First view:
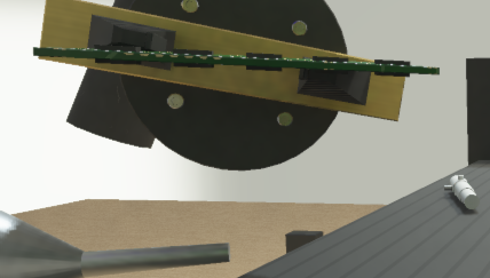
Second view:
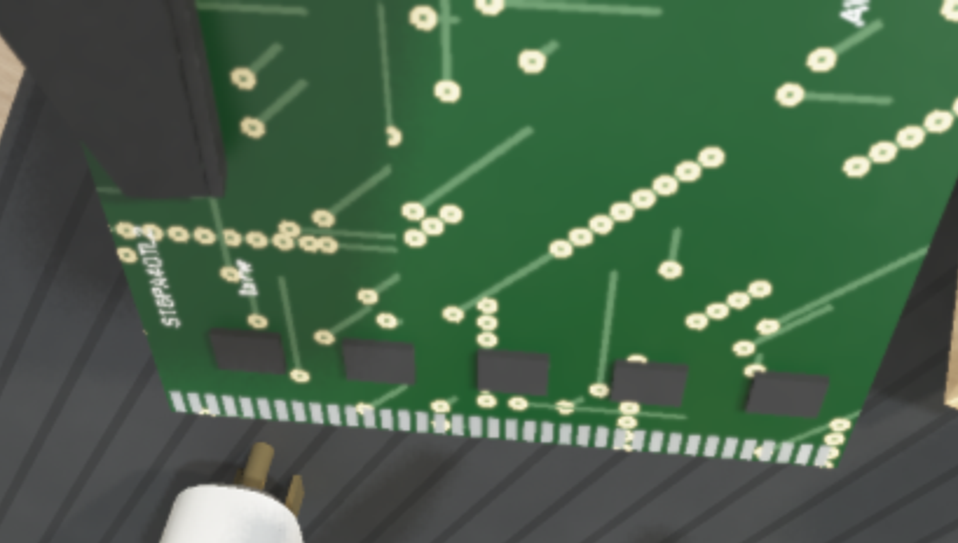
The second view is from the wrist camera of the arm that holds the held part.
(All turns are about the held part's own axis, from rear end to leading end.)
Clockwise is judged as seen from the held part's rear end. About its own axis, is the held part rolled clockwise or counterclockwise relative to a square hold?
Clockwise
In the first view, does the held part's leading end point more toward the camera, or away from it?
Toward
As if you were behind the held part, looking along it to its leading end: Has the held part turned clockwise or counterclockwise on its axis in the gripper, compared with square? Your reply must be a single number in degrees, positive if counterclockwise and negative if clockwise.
-9
